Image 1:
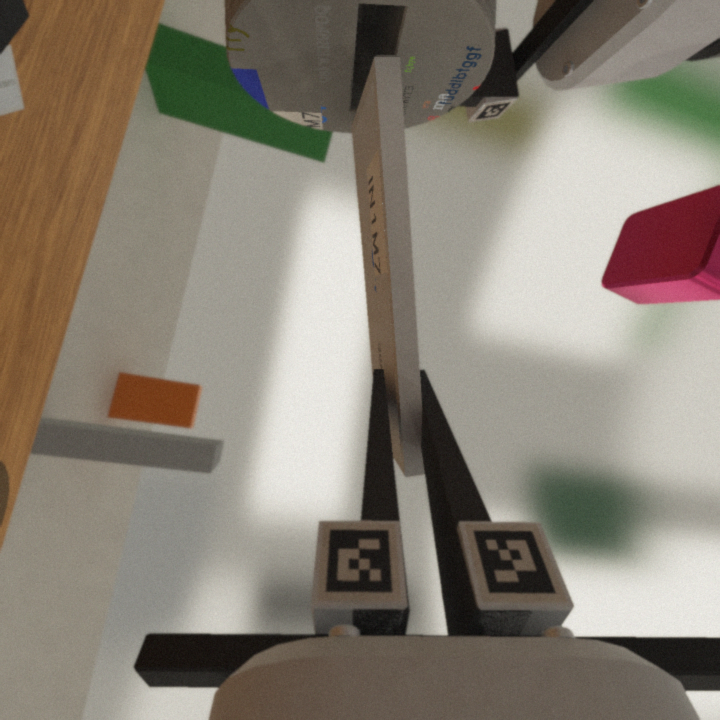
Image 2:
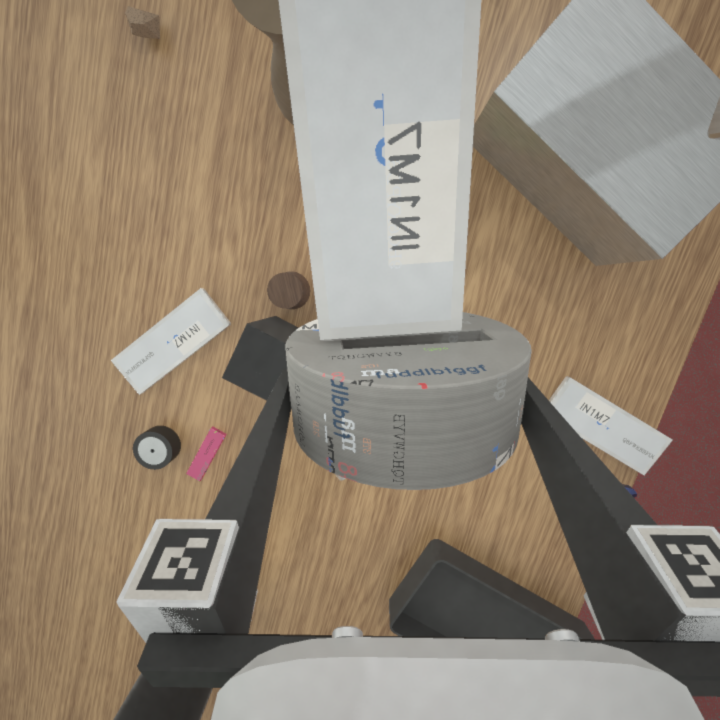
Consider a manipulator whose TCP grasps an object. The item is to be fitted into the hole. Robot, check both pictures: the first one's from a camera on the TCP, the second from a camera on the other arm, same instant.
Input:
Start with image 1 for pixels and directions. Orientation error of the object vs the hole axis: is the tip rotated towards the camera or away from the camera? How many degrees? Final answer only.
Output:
Towards, 4 deg

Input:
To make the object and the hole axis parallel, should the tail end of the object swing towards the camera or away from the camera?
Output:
Towards

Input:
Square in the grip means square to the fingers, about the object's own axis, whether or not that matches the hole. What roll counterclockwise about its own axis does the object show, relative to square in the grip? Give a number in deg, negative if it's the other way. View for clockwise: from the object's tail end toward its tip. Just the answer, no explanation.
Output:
-9

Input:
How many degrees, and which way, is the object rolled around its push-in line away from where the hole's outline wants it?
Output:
6° clockwise.

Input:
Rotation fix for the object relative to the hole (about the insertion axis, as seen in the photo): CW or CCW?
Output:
CCW

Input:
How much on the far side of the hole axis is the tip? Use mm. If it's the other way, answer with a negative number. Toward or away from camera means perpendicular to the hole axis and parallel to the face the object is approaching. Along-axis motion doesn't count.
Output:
9

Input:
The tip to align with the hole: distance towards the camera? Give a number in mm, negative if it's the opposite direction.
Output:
9

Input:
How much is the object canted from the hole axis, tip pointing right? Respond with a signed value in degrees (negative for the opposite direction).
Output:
-5

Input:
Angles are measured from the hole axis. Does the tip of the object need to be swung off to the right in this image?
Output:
Yes.
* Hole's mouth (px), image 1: (372, 69)
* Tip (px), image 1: (371, 94)
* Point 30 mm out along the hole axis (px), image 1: (371, 170)
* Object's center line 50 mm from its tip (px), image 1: (382, 247)
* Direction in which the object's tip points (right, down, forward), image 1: [-0.09, -0.98, -0.17]
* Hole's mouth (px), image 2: (416, 338)
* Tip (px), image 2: (389, 333)
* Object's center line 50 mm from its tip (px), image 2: (384, 166)
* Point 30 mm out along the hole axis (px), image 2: (419, 246)
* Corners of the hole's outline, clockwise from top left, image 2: (341, 337), (480, 328), (495, 339), (343, 348)
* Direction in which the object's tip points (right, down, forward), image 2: [0.07, 0.89, 0.46]
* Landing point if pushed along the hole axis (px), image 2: (389, 340)
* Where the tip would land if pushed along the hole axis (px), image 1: (371, 86)
